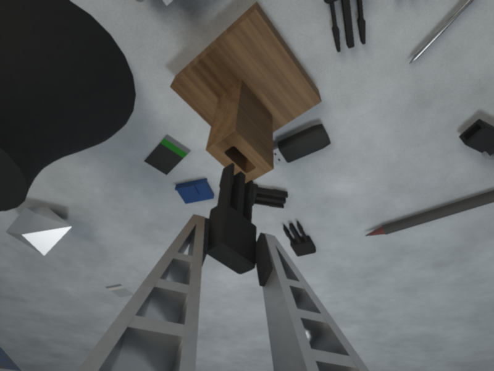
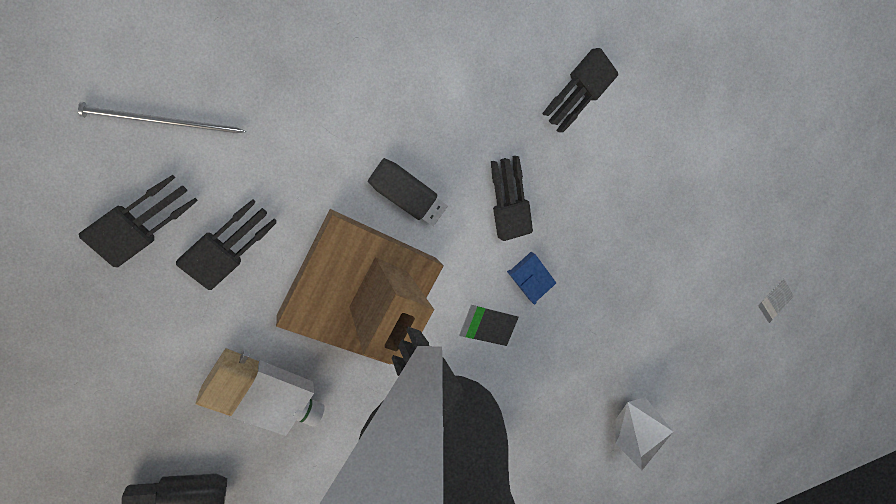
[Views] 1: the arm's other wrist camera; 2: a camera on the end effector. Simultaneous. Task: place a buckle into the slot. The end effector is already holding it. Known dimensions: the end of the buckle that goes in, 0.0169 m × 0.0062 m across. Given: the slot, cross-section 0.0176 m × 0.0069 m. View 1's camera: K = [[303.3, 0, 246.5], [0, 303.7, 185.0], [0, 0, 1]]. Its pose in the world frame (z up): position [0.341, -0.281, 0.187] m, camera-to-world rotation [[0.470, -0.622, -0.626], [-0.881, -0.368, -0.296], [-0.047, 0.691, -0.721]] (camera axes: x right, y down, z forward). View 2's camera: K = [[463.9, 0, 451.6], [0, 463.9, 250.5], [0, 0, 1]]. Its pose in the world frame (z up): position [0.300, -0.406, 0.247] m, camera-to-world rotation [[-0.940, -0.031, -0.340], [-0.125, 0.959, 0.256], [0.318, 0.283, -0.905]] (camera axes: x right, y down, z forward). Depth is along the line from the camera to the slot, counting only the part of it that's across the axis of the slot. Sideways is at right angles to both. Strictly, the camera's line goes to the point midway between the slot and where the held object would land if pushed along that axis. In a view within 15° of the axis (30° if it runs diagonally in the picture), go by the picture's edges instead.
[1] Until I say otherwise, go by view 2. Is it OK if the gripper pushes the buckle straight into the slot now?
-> Yes. It's lined up and straight, so push it straight in.
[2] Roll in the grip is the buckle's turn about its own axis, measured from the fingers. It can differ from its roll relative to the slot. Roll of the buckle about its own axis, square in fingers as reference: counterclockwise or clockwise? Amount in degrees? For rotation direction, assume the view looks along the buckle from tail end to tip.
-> 29 deg clockwise
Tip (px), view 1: [238, 175]
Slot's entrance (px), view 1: [240, 160]
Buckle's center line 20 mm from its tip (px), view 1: [235, 206]
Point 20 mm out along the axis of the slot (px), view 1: [237, 188]
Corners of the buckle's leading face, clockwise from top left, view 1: [222, 168], [232, 162], [253, 181], [244, 187]
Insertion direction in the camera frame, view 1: [0.05, -0.69, 0.72]
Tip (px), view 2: [406, 344]
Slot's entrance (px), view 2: [399, 332]
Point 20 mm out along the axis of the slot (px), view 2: [410, 354]
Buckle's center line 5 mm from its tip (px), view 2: [408, 350]
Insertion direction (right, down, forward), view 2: [-0.32, -0.28, 0.91]
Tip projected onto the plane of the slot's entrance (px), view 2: [400, 332]
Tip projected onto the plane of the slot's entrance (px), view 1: [240, 160]
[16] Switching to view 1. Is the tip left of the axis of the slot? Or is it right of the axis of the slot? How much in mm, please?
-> 0 mm
